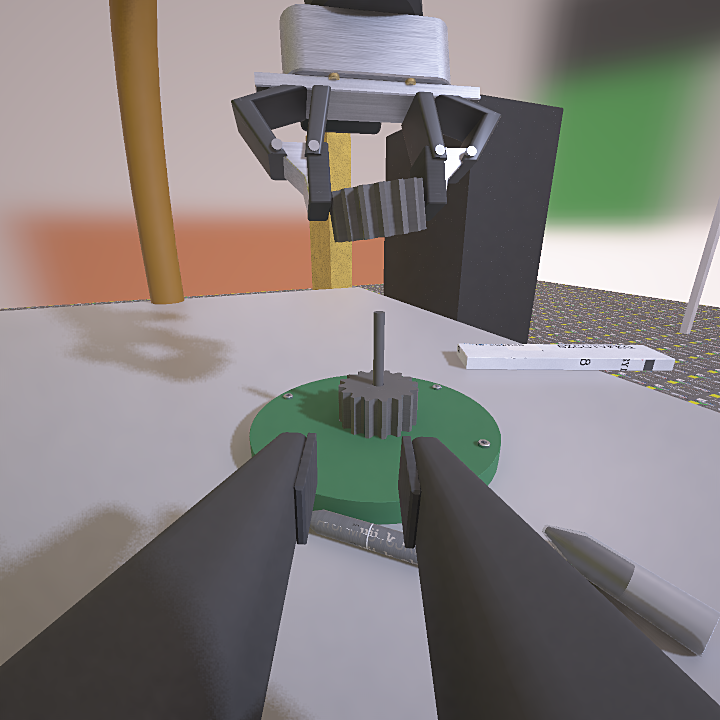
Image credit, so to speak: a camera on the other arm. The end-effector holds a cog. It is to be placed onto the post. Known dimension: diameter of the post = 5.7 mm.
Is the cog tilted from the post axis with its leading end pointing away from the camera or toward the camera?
Away

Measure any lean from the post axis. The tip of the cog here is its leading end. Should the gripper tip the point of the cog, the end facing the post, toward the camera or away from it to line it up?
Toward the camera

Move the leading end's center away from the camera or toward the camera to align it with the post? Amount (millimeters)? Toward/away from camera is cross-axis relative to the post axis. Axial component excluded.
Hard to tell from this view: somewhere between 8 mm toward and 2 mm away. I'd look again from closer, or from another side.

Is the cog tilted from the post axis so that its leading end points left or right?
Right

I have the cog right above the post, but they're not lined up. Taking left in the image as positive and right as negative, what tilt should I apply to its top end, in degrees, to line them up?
-8.0°
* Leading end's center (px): (380, 235)
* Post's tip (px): (379, 312)
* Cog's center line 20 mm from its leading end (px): (374, 189)
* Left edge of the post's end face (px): (373, 312)
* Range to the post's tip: 19.0 cm
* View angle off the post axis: 77.8°
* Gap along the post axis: 37 mm
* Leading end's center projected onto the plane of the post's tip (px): (378, 312)
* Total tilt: 8.2°
